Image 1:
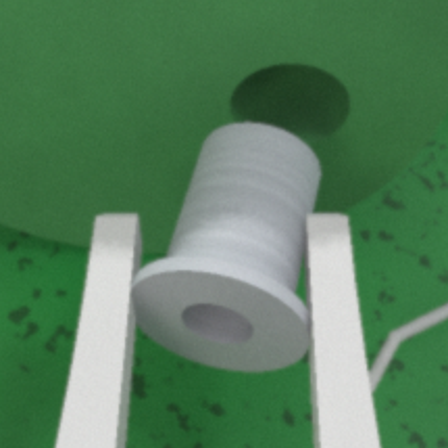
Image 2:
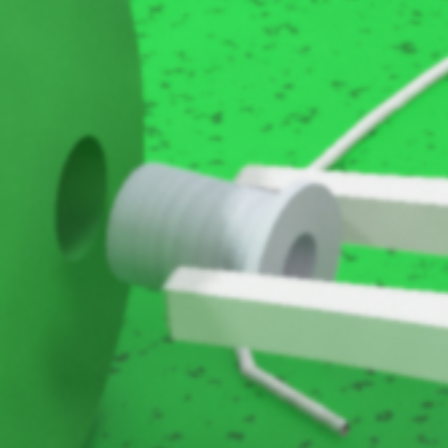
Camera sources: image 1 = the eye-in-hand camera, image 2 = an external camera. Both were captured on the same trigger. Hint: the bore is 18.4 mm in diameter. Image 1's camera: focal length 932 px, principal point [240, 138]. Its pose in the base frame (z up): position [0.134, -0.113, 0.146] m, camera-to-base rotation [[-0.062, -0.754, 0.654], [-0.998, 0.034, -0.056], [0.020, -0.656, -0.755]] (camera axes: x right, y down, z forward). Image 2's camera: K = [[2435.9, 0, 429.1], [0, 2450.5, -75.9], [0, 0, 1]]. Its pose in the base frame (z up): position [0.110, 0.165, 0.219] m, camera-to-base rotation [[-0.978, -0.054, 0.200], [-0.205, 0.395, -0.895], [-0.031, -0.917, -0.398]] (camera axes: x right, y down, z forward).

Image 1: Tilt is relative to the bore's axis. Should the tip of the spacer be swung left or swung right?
It should be swung left.

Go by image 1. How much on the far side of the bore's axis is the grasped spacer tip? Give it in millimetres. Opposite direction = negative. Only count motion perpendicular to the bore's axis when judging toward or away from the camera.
-0.1

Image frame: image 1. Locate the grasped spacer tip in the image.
[260, 164]

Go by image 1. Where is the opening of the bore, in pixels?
[290, 106]

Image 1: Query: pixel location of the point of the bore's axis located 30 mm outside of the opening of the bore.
[292, 275]

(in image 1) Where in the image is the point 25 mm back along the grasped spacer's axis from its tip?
[219, 314]

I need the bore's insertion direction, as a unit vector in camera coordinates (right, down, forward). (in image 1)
[0.02, -0.75, 0.66]

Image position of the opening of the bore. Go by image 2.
[81, 197]

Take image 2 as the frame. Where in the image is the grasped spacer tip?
[141, 222]

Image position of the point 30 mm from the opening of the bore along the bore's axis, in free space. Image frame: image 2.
[273, 222]

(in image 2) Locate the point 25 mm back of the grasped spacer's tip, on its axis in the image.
[290, 263]

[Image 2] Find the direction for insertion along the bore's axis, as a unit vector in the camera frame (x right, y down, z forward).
[-0.96, -0.09, 0.28]

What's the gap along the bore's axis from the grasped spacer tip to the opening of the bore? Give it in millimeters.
11.4 mm

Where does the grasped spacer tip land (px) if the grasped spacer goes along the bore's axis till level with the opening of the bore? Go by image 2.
[69, 213]

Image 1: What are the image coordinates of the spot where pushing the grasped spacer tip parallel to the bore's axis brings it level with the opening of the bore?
[261, 106]

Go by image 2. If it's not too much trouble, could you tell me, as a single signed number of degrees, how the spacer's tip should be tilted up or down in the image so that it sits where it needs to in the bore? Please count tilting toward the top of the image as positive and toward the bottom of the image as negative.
-6.6°

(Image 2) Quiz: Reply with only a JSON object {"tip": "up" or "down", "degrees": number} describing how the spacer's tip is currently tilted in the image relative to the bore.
{"tip": "up", "degrees": 6.6}
